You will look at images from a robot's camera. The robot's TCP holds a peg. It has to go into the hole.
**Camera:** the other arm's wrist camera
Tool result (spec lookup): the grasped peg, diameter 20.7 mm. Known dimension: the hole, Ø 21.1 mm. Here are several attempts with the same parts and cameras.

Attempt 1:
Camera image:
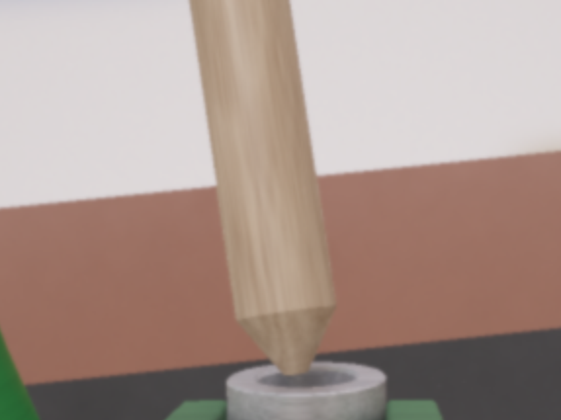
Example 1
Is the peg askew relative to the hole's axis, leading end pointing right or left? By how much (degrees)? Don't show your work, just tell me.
7 deg right
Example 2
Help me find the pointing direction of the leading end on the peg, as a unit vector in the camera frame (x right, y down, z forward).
[0.15, 0.99, -0.01]

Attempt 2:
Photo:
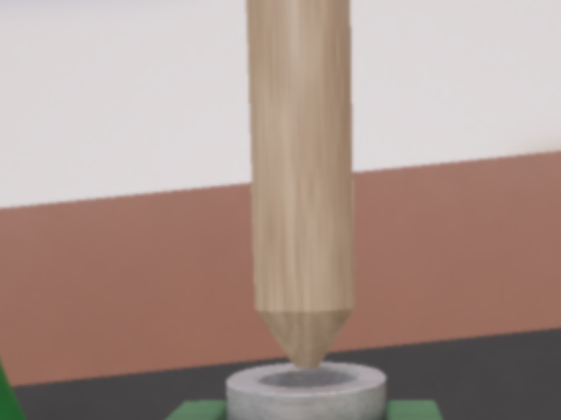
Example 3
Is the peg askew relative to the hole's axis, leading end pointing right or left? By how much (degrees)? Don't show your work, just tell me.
0 deg
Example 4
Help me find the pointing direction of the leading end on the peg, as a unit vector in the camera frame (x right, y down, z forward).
[0.02, 0.99, 0.10]

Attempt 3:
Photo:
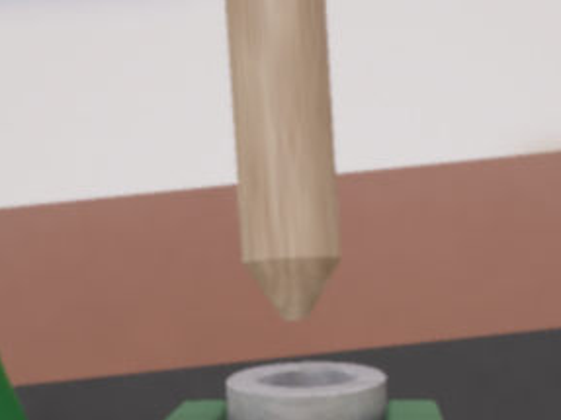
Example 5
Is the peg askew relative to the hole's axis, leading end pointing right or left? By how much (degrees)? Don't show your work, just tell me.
2 deg right
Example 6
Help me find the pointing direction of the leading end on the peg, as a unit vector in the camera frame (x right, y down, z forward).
[0.06, 1.00, 0.06]

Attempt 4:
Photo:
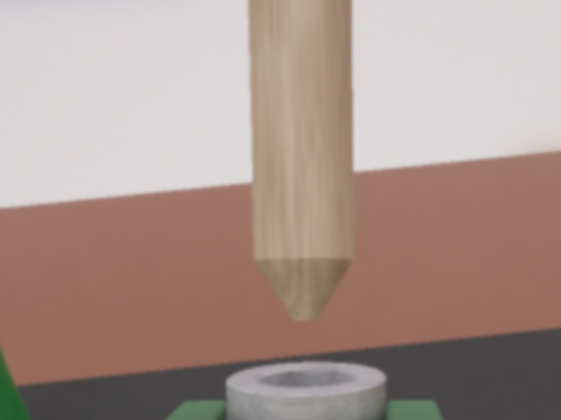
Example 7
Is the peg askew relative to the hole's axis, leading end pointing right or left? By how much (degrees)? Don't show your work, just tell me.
0 deg
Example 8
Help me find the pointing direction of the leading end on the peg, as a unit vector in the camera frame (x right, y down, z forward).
[0.01, 1.00, 0.10]

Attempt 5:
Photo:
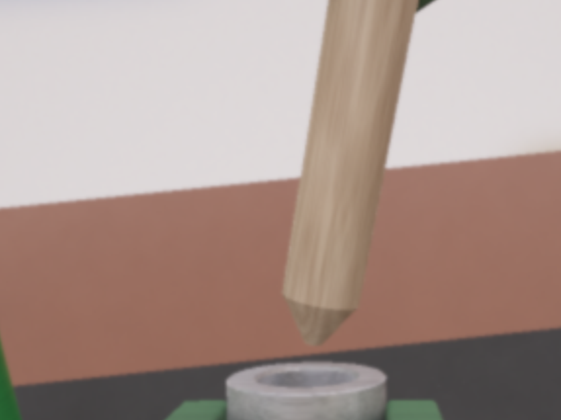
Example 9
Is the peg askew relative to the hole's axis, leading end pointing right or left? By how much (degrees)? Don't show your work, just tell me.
11 deg left
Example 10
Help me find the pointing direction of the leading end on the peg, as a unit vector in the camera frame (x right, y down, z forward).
[-0.18, 0.95, 0.25]

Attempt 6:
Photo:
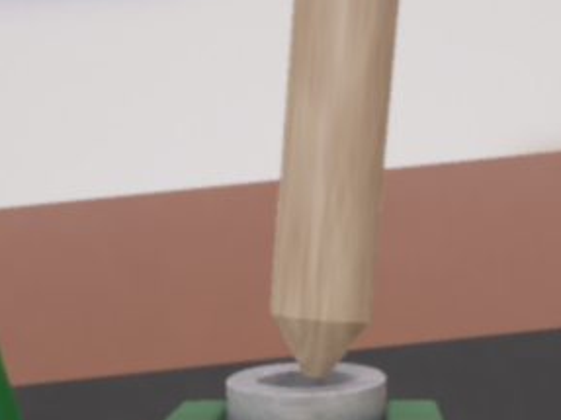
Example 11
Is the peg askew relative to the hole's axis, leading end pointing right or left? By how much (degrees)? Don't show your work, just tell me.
6 deg left
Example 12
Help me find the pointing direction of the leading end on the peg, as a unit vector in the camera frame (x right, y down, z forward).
[-0.09, 0.99, 0.09]

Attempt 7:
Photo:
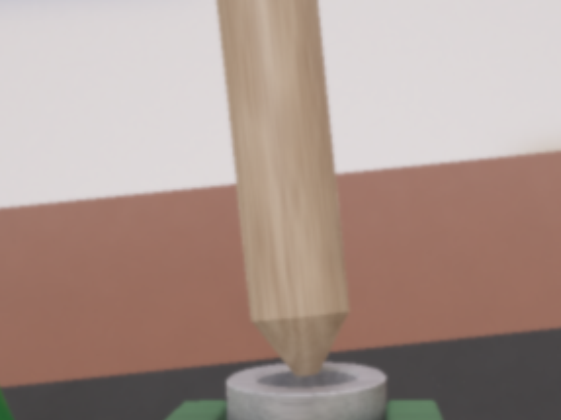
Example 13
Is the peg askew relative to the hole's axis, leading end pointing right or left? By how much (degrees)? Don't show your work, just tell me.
5 deg right
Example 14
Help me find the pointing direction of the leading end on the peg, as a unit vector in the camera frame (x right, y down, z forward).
[0.10, 0.99, 0.05]

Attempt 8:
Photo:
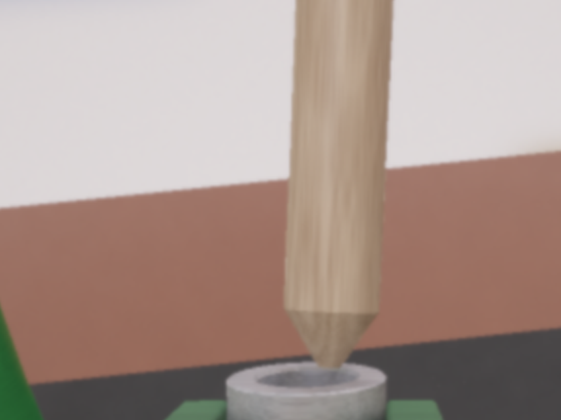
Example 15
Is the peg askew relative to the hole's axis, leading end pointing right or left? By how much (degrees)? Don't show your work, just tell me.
3 deg left
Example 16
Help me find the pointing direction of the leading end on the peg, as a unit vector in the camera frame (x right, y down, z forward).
[-0.04, 1.00, 0.07]
